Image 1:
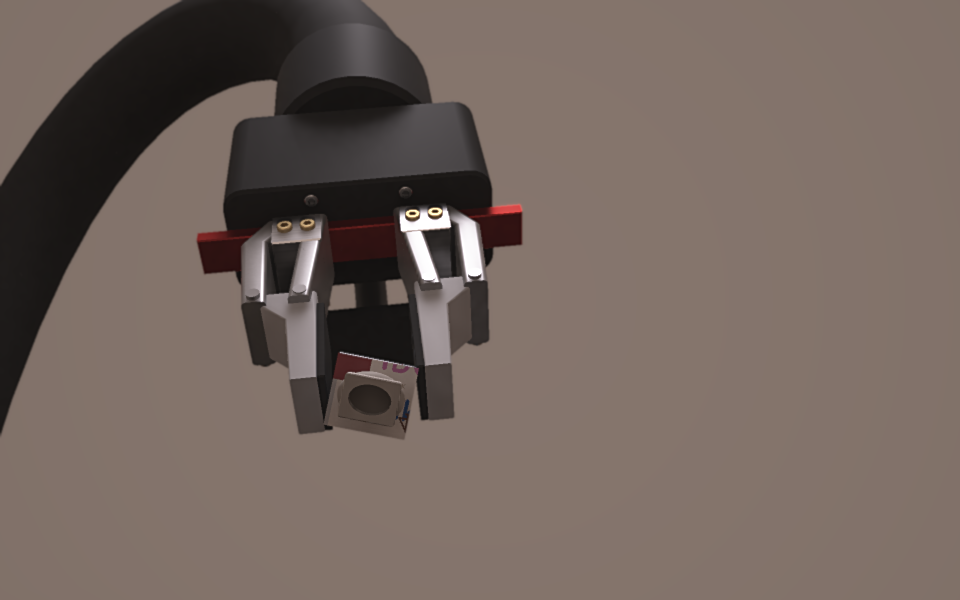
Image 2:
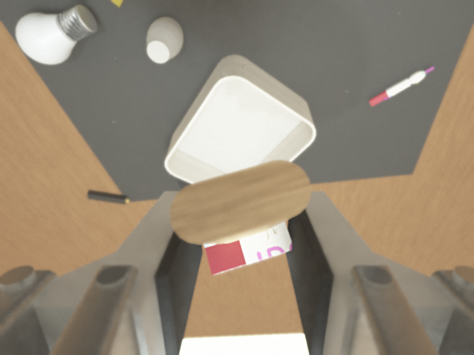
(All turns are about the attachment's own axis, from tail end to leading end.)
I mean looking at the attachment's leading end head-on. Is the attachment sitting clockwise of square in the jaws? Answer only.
Yes
